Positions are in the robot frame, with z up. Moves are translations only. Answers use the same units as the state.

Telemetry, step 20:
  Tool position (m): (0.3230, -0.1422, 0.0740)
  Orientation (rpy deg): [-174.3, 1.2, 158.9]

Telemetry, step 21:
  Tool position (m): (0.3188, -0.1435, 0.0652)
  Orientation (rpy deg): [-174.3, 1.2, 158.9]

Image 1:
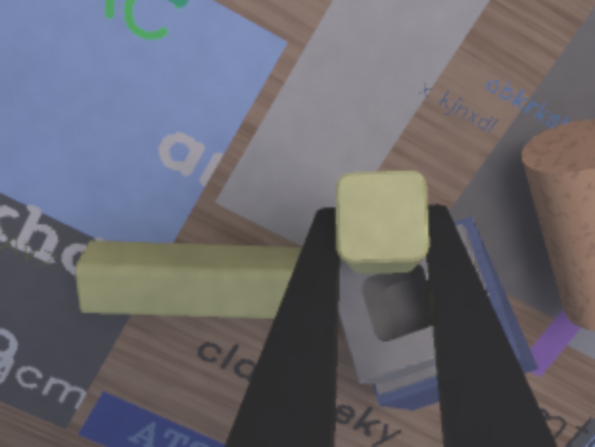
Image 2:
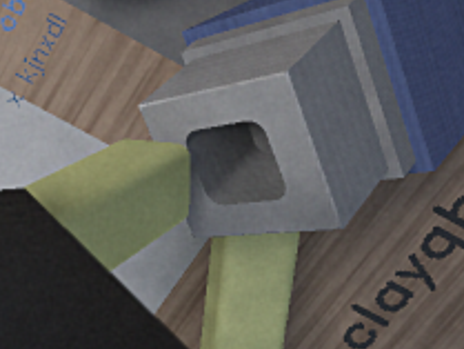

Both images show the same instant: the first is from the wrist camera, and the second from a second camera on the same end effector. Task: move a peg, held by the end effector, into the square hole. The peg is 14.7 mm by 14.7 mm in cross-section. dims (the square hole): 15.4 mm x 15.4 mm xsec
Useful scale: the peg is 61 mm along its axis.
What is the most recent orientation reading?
[-174.3, 1.2, 158.9]
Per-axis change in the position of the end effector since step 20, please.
(-0.0042, -0.0013, -0.0088)
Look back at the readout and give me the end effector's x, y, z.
(0.3188, -0.1435, 0.0652)
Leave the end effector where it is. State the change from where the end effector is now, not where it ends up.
(0.0000, 0.0000, 0.0000)
